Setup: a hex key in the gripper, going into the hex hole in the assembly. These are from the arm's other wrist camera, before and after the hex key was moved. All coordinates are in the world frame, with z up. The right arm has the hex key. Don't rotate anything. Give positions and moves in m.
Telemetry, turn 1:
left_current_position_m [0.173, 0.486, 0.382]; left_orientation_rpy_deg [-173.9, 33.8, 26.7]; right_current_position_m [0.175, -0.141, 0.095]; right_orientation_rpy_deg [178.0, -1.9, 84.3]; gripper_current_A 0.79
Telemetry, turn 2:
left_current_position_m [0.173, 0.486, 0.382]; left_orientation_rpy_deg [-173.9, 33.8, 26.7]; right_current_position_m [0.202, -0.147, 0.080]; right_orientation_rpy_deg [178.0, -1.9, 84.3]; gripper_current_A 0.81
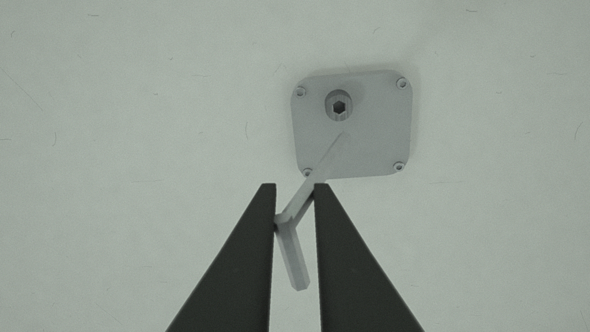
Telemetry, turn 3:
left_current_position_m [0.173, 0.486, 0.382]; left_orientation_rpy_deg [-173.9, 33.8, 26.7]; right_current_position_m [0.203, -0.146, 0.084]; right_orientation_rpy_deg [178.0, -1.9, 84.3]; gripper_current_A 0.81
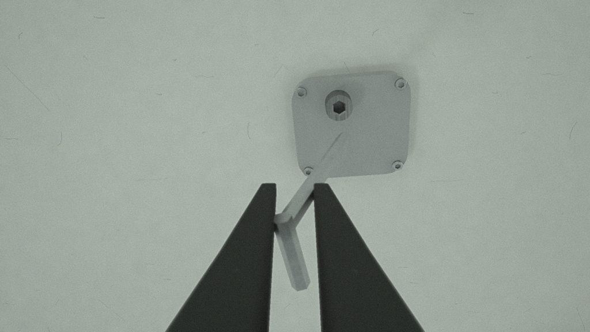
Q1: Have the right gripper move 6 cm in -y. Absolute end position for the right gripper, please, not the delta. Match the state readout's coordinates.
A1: [0.203, -0.206, 0.084]
